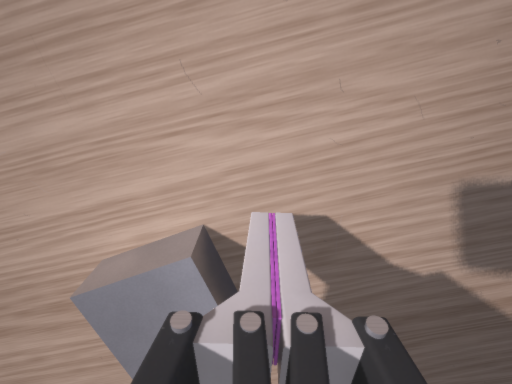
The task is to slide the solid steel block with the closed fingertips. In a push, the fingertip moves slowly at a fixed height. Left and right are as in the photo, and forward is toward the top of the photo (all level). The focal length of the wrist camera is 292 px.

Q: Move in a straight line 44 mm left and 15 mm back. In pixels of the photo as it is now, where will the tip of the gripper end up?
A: [158, 268]

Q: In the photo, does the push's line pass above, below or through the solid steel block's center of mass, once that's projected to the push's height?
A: Above it

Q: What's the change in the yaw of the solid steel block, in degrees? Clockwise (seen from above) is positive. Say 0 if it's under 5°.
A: -32
